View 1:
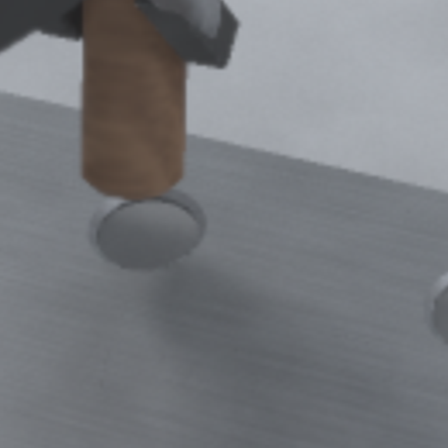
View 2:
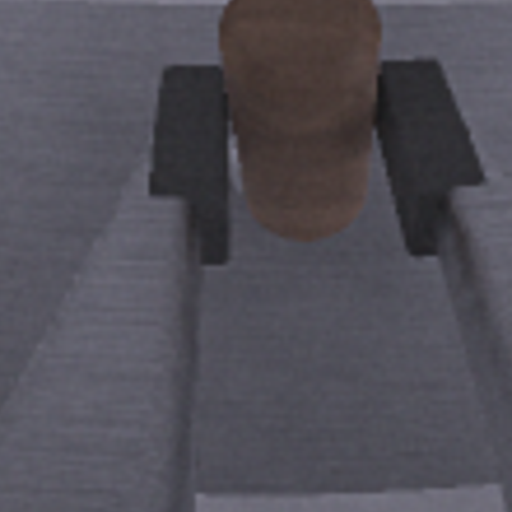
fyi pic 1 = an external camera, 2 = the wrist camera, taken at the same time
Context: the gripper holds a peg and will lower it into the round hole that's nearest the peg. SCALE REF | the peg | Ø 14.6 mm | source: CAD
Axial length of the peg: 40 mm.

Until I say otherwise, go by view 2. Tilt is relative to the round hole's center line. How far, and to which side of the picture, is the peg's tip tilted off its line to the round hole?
4° to the right

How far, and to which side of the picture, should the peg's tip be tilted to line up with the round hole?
4° to the left

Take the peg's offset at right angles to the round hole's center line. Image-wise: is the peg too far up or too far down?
Too far down

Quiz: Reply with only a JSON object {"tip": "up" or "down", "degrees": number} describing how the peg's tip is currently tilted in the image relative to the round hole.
{"tip": "down", "degrees": 23}
